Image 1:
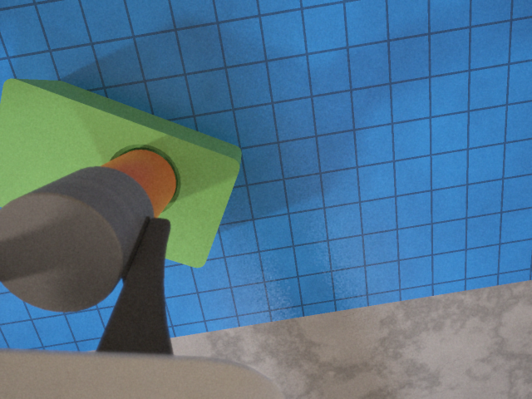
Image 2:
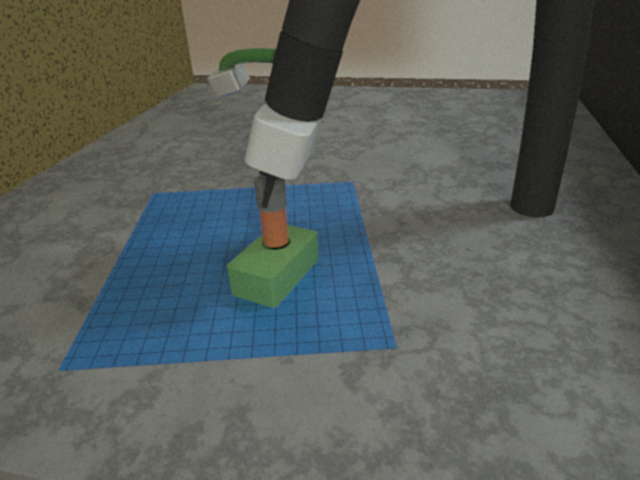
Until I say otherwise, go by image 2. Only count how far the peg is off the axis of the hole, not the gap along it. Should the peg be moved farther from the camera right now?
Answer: No
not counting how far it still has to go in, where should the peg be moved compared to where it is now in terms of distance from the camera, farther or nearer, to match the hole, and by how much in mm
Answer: nearer, 0.7 mm
